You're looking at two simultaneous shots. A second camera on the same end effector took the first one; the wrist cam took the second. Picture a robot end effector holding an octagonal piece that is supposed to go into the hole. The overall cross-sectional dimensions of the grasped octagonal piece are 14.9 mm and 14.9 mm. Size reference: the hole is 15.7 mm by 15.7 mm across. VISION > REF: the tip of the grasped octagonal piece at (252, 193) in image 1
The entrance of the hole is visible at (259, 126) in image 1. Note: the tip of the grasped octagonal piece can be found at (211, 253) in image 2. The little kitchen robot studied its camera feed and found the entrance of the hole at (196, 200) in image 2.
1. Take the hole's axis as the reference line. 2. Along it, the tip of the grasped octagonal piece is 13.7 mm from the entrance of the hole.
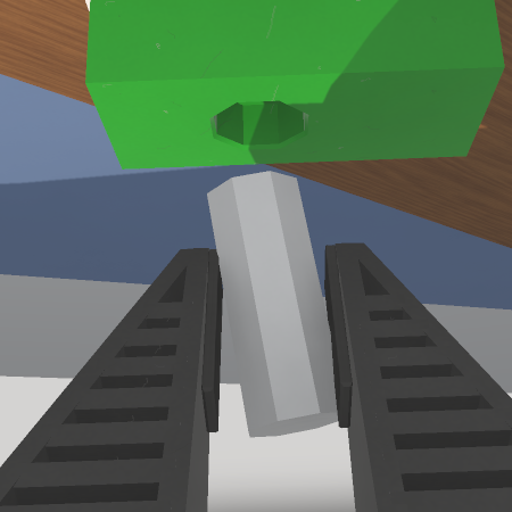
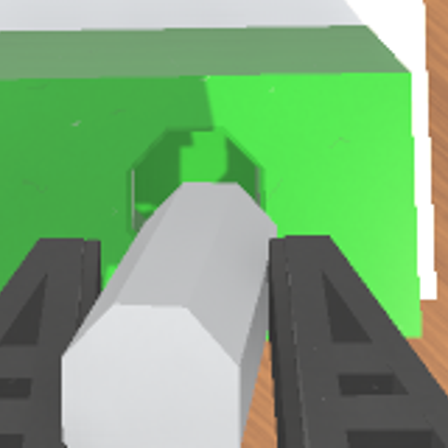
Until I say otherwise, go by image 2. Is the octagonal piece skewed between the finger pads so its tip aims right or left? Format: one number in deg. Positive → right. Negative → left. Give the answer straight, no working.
9
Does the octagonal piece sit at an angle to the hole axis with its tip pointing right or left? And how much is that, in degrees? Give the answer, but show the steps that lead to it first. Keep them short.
Tip at (211, 253)
30 mm back along its center line: (167, 360)
If it were straight, that would be at (218, 363)
The difference has a component of 51.3 px left
At about 11.26 px/mm, that's 51.3 / 11.26 = 4.6 mm
Its tail end leans asin(4.6 / 30) = 9° that way, so its tip points right
So: right, 9°
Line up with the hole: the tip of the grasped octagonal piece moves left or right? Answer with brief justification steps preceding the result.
Tip at (211, 253), hole at (196, 200)
Gap along the axis ≈ 13.7 mm
Pushed straight in, it lands at (208, 217)
Its miss has a component of 11.9 px right
Scale that way ≈ 8.2 px/mm
Offset = 11.9 / 8.2 = 1.5 mm
So: left
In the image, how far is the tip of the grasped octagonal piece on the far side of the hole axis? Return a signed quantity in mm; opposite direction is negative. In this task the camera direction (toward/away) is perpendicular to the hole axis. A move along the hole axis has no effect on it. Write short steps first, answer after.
Image 2: tip at (211, 253), hole at (196, 200)
Image 1: tip at (252, 193), hole at (259, 126)
Let g be the gap along the axis, d the offset away from image 2's camera, and s the offset to the right in image 2
s ≈ 1.5 mm
In image 2 it looks 5.5 mm out along the axis: 0.26 g + 0.97 d - 0.02 s = 5.5
In image 1 it looks 11.0 mm out along the axis: 0.87 g - 0.49 d + 0.03 s = 11.0
Solving: g = 13.7 mm, d = 2.0 mm
So: 2.0
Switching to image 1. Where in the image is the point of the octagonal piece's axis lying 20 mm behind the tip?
(274, 306)
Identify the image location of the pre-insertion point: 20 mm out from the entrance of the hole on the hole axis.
(263, 232)
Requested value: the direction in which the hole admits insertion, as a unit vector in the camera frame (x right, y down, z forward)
[-0.03, -0.93, 0.37]
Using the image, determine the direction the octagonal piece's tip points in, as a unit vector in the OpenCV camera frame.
[-0.19, -0.91, 0.36]
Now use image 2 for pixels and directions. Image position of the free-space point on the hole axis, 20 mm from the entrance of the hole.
(197, 253)
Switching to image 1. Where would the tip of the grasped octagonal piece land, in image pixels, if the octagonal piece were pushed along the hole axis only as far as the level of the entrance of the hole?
(250, 121)
